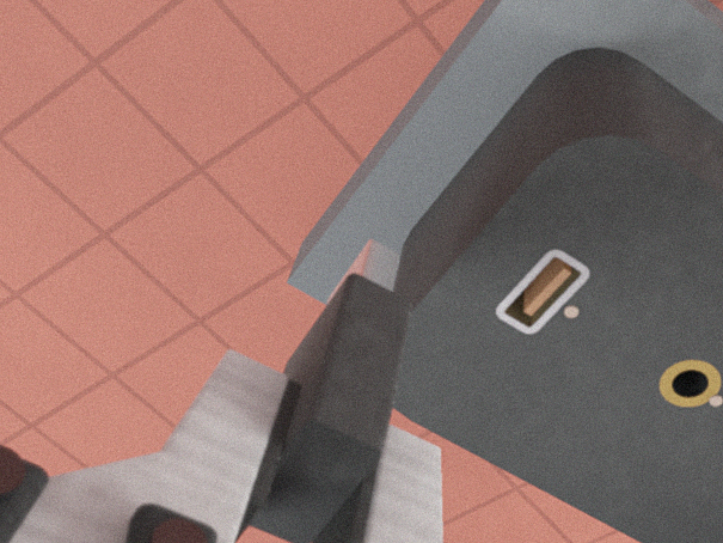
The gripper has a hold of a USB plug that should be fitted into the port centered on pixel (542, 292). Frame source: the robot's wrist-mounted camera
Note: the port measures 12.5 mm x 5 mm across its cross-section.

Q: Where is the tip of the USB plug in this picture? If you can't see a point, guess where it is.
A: [363, 276]
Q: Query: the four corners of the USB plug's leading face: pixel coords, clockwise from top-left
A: [370, 237], [400, 253], [357, 313], [327, 299]
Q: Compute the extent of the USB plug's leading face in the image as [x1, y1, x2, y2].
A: [327, 237, 400, 313]
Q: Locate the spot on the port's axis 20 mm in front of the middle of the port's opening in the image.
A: [542, 386]
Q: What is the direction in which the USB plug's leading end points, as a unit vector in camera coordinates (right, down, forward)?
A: [-0.01, -0.52, 0.85]
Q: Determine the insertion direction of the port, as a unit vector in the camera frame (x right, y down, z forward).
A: [-0.01, -0.52, 0.85]
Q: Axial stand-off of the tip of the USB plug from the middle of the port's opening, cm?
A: 0.7 cm
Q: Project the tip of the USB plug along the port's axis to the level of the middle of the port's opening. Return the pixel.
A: [371, 248]
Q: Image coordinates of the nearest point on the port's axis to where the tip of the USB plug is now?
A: [542, 322]
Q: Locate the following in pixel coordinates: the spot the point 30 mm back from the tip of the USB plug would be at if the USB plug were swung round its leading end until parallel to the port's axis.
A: [320, 438]
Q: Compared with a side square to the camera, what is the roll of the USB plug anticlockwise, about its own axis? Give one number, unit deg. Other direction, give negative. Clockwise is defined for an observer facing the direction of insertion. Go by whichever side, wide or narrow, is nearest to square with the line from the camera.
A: -17
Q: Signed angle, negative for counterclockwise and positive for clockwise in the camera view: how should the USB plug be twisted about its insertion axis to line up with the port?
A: 3°
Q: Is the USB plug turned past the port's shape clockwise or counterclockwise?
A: counterclockwise
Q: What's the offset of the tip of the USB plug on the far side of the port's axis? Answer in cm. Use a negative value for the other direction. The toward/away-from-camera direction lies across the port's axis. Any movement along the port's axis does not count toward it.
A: -0.4
